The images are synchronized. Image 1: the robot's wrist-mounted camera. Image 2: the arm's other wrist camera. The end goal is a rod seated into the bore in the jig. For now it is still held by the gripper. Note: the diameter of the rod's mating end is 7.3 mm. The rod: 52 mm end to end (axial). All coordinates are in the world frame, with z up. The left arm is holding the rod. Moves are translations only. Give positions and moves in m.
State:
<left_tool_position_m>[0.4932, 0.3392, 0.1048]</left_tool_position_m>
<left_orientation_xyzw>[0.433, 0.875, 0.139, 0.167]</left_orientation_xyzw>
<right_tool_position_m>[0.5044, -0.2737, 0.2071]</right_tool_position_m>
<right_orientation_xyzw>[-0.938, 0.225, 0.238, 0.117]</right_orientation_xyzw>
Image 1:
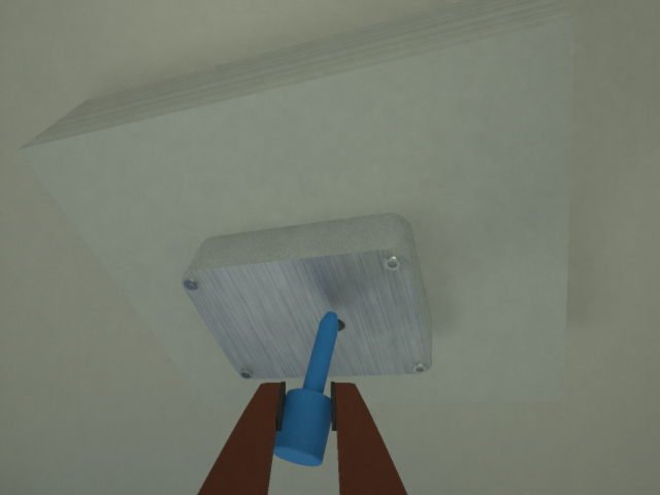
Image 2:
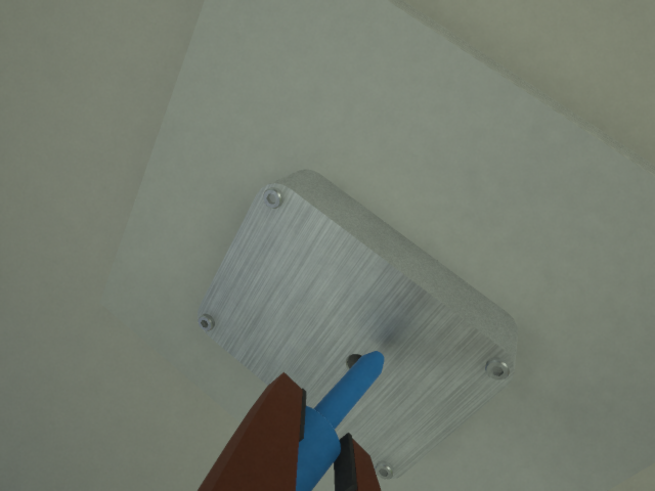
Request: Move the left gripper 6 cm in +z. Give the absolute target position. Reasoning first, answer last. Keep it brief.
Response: Now at [0.4932, 0.3392, 0.1048]
Move by [0.0000, 0.0000, 0.0600]
x: 0.4932 + 0.0000 = 0.4932
y: 0.3392 + 0.0000 = 0.3392
z: 0.1048 + 0.0600 = 0.1648
Answer: [0.4932, 0.3392, 0.1648]

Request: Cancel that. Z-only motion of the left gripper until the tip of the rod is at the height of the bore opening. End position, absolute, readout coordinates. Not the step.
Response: [0.4932, 0.3392, 0.1005]
